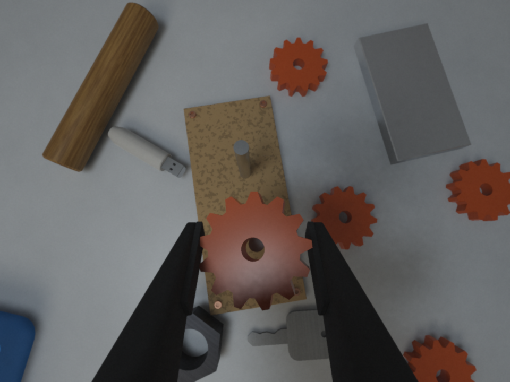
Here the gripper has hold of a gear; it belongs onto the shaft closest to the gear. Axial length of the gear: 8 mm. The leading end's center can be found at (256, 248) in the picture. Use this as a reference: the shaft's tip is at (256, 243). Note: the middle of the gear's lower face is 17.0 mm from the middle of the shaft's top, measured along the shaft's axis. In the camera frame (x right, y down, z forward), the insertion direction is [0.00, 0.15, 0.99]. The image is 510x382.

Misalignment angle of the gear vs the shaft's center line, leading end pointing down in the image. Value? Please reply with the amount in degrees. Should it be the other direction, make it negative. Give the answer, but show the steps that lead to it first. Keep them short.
Leading end at (256, 248)
10 mm back along its center line: (251, 249)
If it were straight, that would be at (256, 249)
The difference has a component of 0.2 px down in the image
At about 3.16 px/mm, that's 0.2 / 3.16 = 0.1 mm
Its back end leans asin(0.1 / 10) = 1° that way, so its leading end points up in the image
So: -1

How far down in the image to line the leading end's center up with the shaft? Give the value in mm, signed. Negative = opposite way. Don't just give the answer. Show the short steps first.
Leading end at (256, 248), shaft at (256, 243)
Gap along the axis ≈ 17.0 mm
Pushed straight on, it lands at (256, 245)
Its miss has a component of 2.0 px down in the image
Scale that way ≈ 2.43 px/mm
Offset = 2.0 / 2.43 = 0.8 mm
So: -0.8

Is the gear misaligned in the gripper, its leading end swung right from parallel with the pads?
Yes

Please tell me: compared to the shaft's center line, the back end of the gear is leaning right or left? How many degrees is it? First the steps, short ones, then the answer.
Leading end at (256, 248)
10 mm back along its center line: (251, 249)
If it were straight, that would be at (256, 249)
The difference has a component of 5.0 px left
At about 3.1 px/mm, that's 5.0 / 3.1 = 1.6 mm
Its back end leans asin(1.6 / 10) = 9° that way, so its leading end points right
So: 9° left
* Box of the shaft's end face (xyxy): [248, 235, 264, 252]
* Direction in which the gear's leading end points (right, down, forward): [0.16, 0.14, 0.98]
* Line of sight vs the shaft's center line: 2°
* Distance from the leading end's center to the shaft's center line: 0.8 mm
